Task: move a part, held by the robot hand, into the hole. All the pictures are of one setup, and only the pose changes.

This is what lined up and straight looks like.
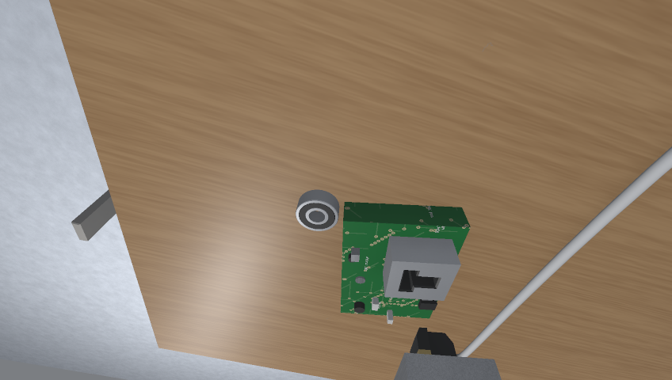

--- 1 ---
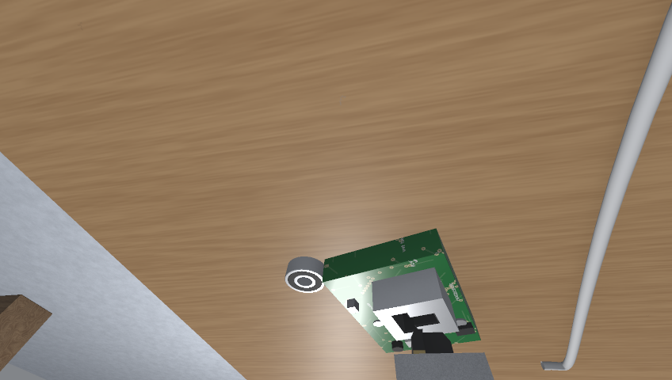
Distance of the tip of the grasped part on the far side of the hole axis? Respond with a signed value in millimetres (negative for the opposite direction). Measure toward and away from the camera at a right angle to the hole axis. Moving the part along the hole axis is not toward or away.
-5

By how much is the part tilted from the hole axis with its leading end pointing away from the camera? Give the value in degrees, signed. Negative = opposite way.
2

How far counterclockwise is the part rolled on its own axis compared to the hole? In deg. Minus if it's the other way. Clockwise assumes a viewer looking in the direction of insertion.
-17
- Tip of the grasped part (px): x=428, y=335
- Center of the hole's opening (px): x=417, y=321
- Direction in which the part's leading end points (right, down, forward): [0.06, -0.59, 0.81]

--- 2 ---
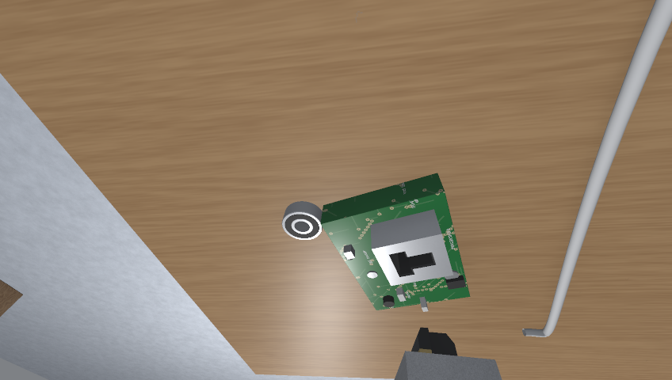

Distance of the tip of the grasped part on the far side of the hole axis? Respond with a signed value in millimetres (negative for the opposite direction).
14

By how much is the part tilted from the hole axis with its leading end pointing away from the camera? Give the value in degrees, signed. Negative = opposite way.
1

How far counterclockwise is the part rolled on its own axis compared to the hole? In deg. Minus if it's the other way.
-24
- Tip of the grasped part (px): x=431, y=334
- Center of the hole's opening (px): x=413, y=262
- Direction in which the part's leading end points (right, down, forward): [0.09, -0.61, 0.79]

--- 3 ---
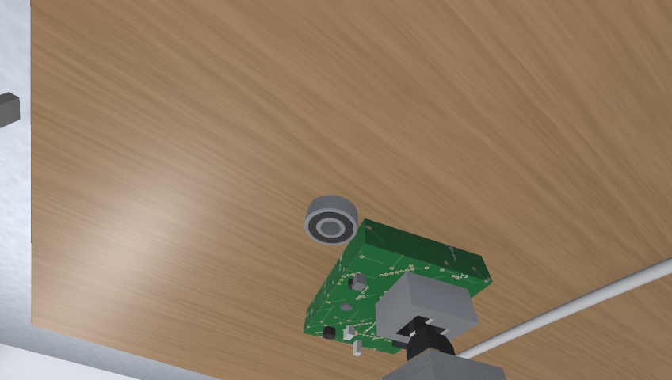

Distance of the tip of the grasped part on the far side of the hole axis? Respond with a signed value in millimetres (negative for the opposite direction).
-1

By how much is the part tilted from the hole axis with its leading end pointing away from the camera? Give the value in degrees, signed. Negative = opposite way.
0

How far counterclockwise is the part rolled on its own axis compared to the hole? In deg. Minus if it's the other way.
-2
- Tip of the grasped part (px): x=430, y=334
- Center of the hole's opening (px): x=425, y=329
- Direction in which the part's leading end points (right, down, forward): [0.07, -0.62, 0.78]

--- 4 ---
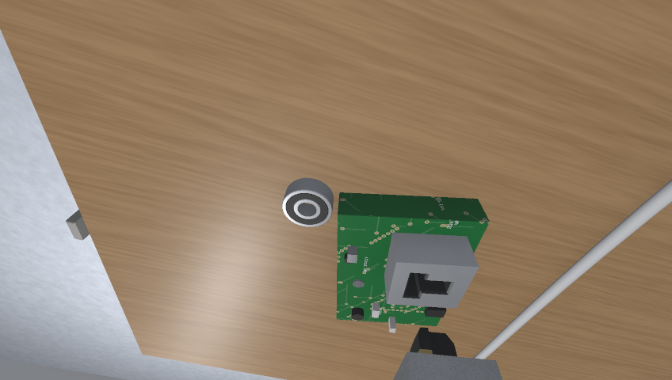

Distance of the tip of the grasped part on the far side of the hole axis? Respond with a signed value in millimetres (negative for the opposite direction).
17

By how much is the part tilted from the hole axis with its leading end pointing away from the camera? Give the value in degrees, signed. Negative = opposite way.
0

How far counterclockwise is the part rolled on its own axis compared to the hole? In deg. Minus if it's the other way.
-2
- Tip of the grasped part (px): x=430, y=334
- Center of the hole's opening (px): x=428, y=287
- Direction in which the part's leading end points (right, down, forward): [0.07, -0.62, 0.78]
